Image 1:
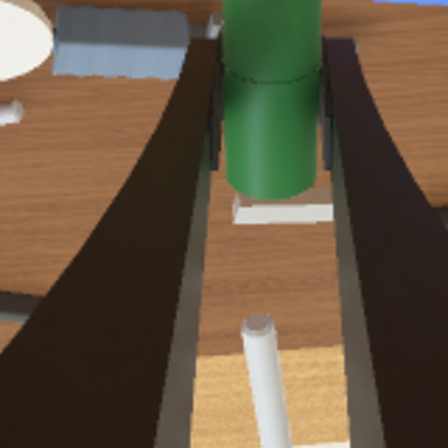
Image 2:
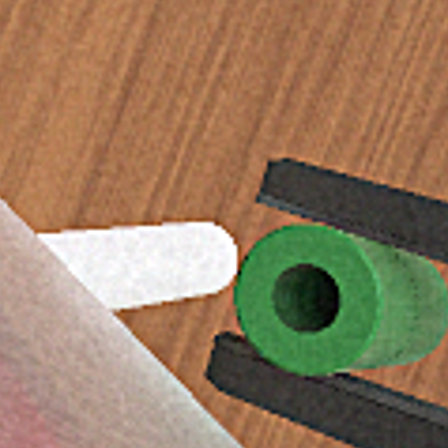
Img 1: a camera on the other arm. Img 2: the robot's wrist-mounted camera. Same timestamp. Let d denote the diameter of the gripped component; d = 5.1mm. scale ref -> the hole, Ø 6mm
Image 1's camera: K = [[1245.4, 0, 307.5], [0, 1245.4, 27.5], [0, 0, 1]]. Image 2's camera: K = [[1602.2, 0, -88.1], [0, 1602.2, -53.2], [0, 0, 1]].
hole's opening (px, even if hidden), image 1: (271,174)
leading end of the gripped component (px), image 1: (257,321)
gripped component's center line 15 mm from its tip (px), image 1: (267,388)
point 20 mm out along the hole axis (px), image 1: (270,284)
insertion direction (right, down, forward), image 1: [0.02, -0.88, -0.48]
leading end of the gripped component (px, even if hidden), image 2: (207,257)
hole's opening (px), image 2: (305,298)
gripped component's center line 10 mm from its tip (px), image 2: (152,264)
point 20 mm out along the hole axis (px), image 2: (248,294)
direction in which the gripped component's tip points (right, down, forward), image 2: [0.52, 0.12, 0.84]
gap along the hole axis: 28.7 mm
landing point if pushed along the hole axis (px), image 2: (296,270)
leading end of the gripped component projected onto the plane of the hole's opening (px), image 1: (256,168)
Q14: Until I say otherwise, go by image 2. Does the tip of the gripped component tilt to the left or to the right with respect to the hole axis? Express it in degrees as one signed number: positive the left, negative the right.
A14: -6
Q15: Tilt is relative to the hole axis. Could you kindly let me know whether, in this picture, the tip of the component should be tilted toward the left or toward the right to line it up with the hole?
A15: The tip should be tilted toward the left.
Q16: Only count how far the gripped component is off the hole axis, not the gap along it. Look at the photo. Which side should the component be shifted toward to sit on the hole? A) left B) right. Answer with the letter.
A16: B
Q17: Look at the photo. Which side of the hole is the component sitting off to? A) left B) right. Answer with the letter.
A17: A
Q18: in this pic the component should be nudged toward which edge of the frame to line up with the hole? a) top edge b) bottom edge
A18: b
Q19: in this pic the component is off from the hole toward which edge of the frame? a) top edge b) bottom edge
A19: a
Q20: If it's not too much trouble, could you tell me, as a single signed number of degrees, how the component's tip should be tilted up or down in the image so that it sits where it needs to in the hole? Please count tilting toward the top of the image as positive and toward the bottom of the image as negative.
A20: -5°
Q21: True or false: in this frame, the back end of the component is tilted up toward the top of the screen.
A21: False
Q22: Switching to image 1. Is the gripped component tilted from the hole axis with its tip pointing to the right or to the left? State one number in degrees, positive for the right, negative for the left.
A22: -6
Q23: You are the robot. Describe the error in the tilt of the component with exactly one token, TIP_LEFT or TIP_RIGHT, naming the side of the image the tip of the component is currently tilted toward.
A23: TIP_LEFT
